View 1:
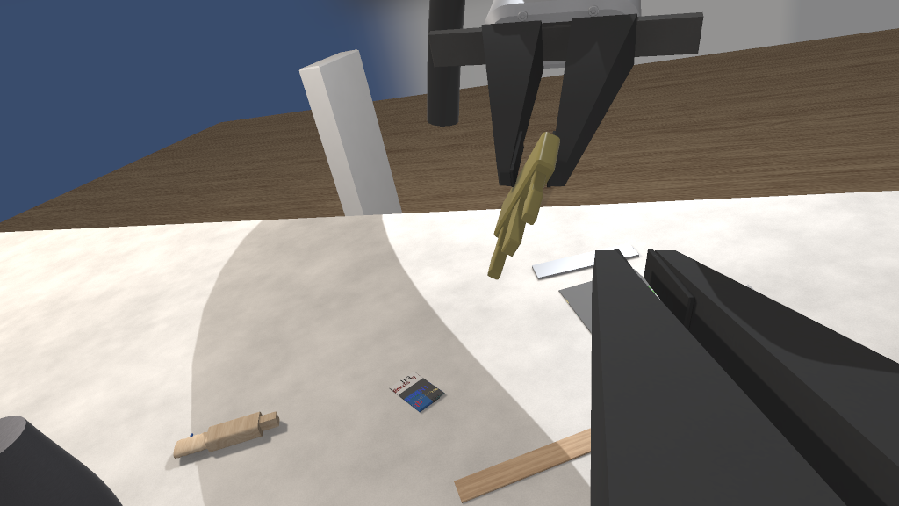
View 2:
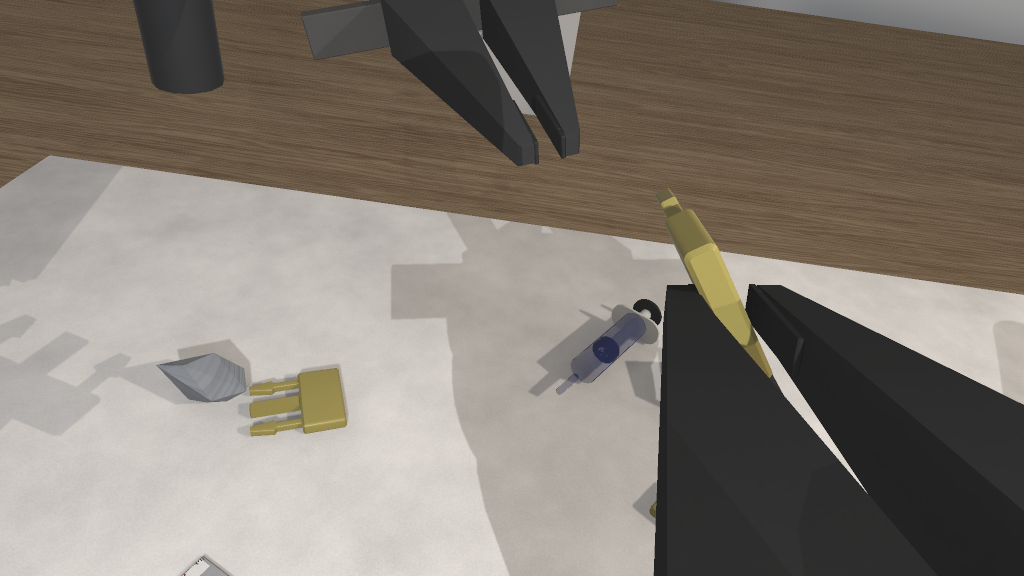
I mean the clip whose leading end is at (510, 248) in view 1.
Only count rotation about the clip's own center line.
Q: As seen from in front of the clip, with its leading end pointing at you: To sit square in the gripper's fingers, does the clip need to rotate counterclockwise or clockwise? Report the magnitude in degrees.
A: 29 degrees counterclockwise
